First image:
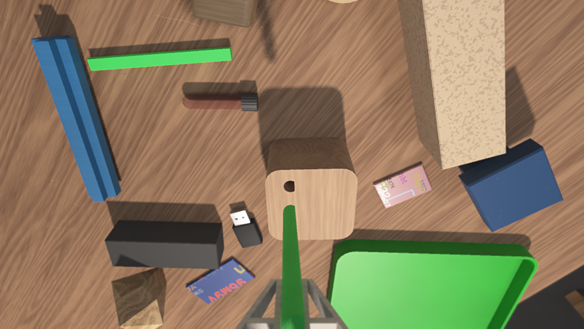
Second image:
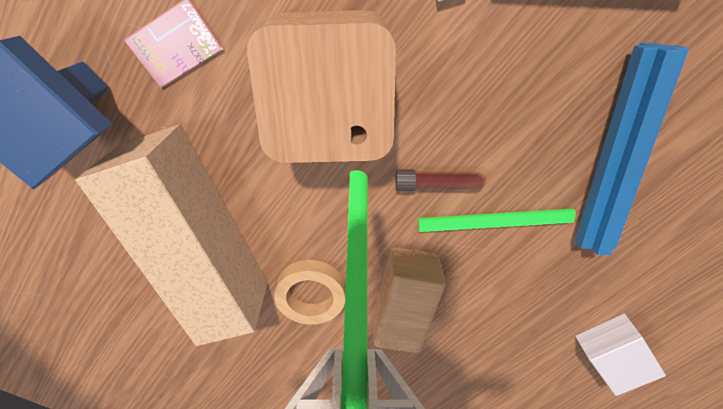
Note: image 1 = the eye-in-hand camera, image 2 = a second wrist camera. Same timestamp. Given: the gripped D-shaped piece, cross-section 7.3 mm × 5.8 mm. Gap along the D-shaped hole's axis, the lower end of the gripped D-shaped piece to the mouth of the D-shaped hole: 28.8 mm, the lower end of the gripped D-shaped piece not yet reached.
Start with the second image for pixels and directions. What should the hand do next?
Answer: Tilt the gripped D-shaped piece's back end 18° towards the camera, pivoting on its tip. Move the gripped D-shaped piece 4 mm towards the camera. Then push it straight in.
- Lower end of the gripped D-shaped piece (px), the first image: [290, 212]
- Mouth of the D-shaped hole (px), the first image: [290, 186]
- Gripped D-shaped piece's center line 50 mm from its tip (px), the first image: [293, 263]
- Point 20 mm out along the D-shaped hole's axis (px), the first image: [290, 208]
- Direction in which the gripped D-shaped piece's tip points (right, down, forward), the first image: [-0.02, -0.20, 0.98]
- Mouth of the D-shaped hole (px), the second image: [356, 135]
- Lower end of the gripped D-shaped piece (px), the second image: [356, 178]
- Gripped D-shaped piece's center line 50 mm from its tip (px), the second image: [353, 317]
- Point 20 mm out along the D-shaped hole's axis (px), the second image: [357, 156]
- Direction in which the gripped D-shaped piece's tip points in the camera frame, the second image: [0.02, -0.74, 0.68]
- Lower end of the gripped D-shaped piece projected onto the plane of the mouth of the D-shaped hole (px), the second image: [356, 145]
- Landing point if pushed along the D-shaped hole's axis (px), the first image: [290, 180]
